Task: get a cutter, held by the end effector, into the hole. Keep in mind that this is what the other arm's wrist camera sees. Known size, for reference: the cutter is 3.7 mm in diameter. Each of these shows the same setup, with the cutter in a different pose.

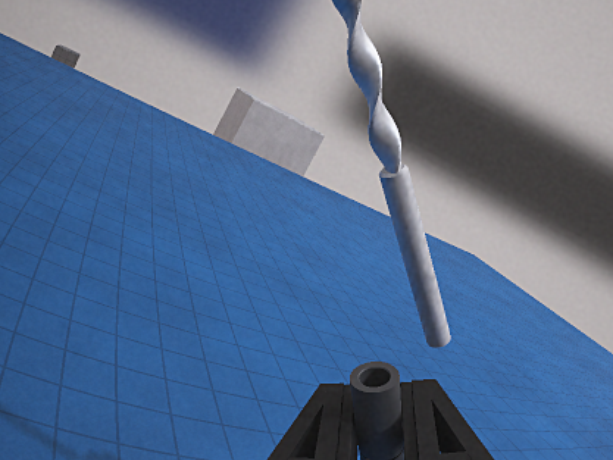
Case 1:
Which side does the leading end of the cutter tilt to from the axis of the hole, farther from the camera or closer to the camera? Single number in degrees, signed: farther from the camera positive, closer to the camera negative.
6
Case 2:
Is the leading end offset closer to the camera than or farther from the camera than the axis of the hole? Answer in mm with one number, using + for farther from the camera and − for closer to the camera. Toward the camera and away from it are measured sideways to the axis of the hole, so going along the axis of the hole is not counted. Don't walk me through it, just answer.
-2.5
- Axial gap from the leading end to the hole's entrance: 8.4 mm

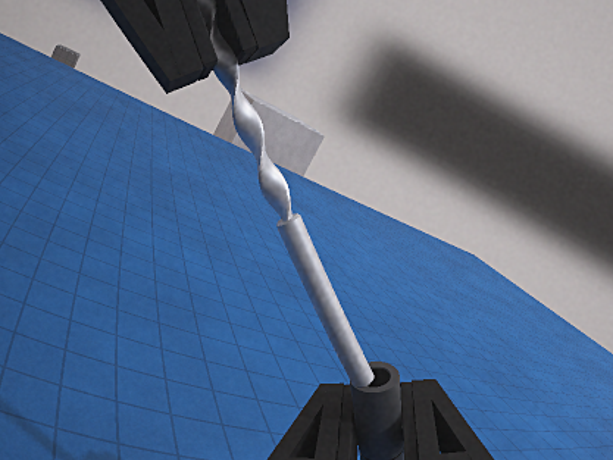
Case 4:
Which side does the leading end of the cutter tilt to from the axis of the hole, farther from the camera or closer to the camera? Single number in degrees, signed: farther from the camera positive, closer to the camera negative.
-7
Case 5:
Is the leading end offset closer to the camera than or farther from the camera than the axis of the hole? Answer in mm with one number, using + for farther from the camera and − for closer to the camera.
-3.1
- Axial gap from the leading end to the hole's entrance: 1.6 mm

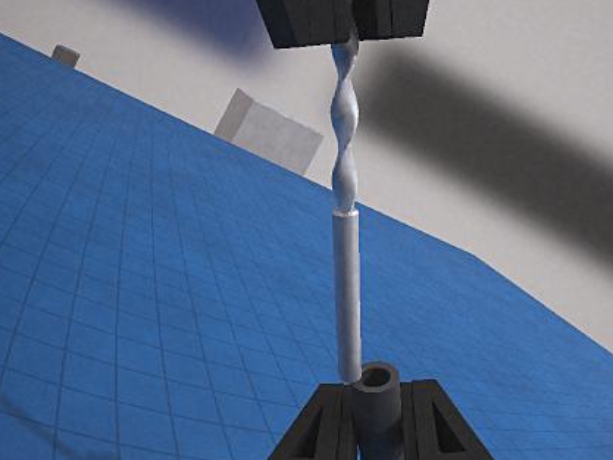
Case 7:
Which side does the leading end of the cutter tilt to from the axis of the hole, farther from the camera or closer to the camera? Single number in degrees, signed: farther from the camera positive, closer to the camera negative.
-1
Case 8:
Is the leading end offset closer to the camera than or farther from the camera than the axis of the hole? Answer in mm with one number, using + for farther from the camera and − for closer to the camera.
-0.7
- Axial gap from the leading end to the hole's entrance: 0.8 mm

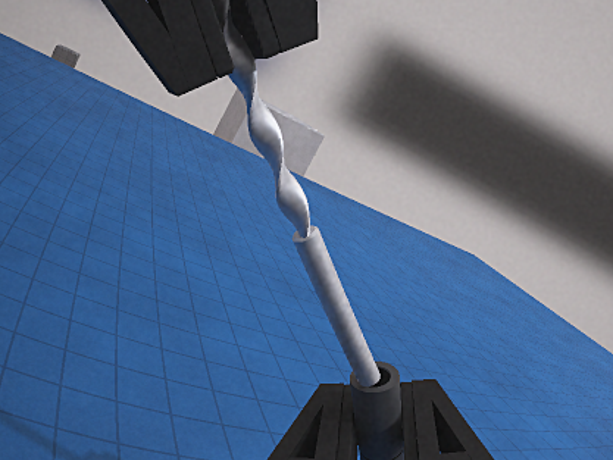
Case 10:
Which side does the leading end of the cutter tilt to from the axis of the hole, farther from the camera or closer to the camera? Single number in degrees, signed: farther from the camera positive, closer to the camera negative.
7
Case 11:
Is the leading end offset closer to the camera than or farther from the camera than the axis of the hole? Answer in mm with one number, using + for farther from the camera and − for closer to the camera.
-1.7
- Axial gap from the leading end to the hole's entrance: 0.9 mm

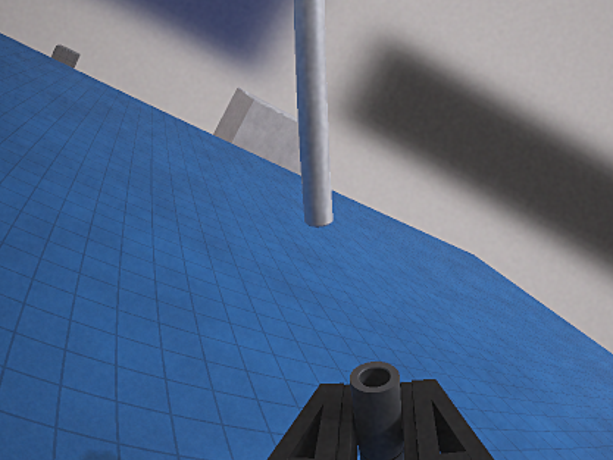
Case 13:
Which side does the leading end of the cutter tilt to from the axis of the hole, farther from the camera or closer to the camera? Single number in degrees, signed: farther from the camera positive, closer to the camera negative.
-1
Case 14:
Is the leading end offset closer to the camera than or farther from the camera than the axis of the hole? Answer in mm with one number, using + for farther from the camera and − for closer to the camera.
-4.1
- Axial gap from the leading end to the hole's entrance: 29.0 mm

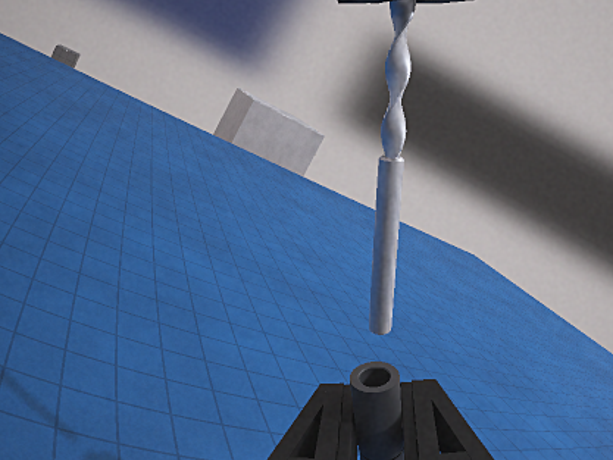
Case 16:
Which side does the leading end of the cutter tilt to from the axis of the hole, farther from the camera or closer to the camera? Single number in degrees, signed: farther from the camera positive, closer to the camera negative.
-4
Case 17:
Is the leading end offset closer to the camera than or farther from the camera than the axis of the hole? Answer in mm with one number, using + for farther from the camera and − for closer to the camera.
3.7
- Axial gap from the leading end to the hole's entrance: 6.6 mm

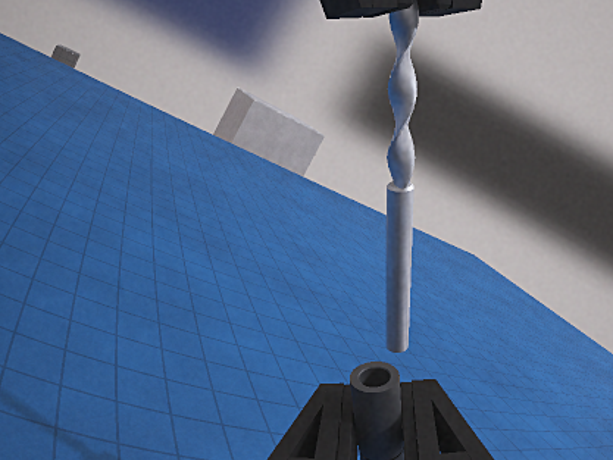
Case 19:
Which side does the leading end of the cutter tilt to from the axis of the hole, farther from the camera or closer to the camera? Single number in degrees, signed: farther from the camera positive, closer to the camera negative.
6
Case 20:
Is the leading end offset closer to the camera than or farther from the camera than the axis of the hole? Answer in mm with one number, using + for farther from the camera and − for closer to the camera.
2.0
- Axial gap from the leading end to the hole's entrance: 4.3 mm

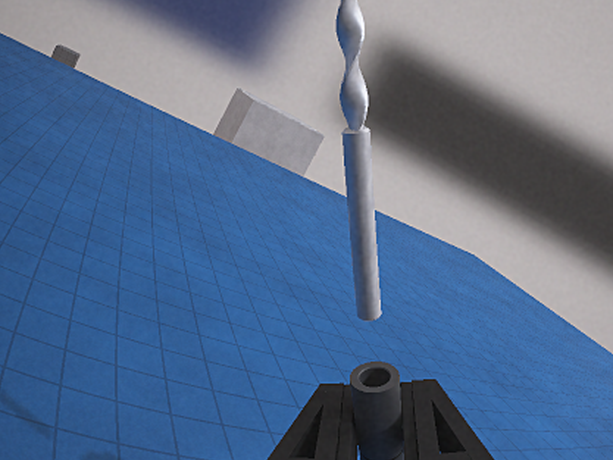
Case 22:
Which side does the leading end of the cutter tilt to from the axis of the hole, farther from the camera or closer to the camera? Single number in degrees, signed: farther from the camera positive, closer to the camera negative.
0
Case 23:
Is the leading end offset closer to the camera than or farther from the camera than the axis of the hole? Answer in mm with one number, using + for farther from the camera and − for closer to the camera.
0.0
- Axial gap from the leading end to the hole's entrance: 11.8 mm
